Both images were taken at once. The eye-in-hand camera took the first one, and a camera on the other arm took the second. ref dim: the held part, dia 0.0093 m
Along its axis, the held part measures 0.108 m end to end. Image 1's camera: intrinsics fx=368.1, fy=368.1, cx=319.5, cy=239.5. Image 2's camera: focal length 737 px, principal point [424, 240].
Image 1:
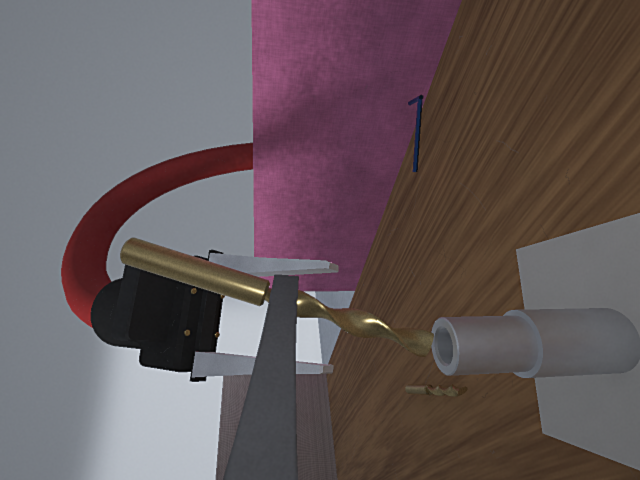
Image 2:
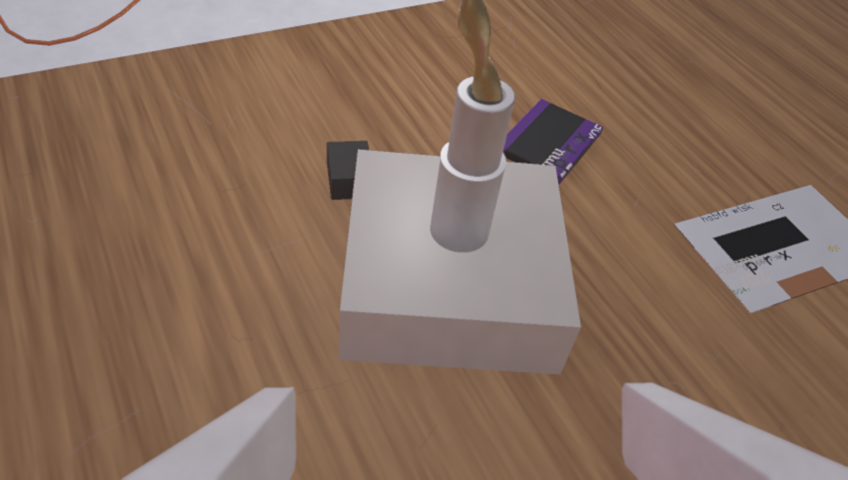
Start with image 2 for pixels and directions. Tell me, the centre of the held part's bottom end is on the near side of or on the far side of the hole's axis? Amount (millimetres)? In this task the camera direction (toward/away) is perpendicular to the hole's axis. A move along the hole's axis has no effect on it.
Near side, 5.6 mm

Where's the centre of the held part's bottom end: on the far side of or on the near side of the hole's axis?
Near side

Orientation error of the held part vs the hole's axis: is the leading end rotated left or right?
Right

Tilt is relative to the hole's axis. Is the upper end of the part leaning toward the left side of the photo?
Yes

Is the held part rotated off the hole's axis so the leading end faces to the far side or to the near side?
Far side

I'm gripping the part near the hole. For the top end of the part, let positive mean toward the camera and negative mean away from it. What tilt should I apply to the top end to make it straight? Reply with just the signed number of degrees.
-4
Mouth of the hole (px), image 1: [443, 345]
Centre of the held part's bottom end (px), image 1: [428, 345]
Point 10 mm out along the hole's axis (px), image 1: [415, 346]
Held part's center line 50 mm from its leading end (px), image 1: [293, 302]
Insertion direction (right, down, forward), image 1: [0.99, 0.01, 0.16]
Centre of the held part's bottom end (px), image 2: [488, 97]
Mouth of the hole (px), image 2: [486, 92]
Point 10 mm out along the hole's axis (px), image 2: [491, 66]
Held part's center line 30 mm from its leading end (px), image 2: [472, 13]
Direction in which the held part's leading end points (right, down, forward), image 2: [0.22, 0.65, 0.73]
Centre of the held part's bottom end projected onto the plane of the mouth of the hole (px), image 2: [487, 103]
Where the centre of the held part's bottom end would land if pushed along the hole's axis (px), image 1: [435, 345]
